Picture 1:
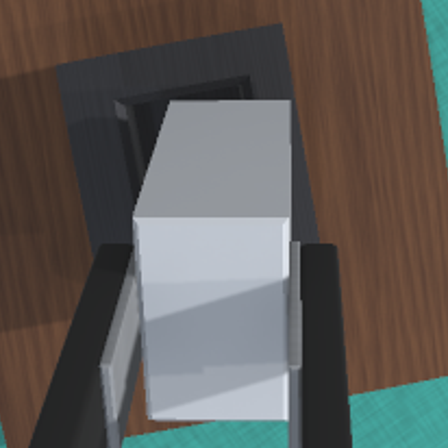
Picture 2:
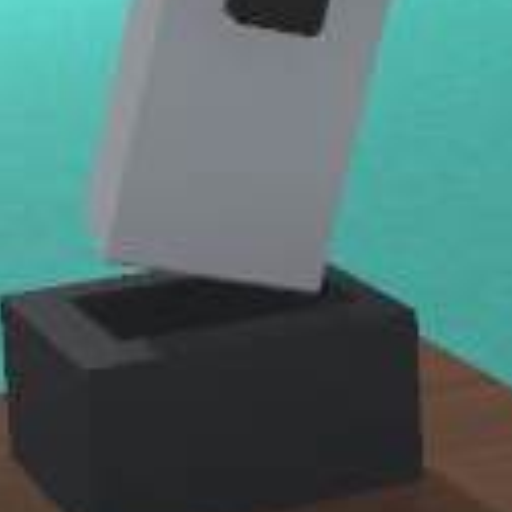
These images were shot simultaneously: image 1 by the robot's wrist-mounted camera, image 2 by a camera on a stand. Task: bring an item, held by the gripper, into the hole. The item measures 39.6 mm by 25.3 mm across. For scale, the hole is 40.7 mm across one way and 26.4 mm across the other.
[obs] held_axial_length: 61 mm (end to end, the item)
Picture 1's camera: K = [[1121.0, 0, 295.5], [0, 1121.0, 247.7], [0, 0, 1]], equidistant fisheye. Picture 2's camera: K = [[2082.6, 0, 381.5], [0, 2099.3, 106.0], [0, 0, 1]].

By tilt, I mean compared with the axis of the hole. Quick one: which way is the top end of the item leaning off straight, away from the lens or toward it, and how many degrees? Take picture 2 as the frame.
Toward the lens, 2°

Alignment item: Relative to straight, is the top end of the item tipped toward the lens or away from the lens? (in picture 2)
The top end is tipped 2° toward the lens.

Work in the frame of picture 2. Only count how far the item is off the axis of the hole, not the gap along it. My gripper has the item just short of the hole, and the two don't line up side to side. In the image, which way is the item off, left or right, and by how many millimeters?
Left, 2 mm

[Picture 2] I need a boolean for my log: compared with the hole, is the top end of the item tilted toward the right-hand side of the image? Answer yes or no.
yes

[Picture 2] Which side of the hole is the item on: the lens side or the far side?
the far side

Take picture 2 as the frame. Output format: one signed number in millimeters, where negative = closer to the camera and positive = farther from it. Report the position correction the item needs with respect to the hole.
-7
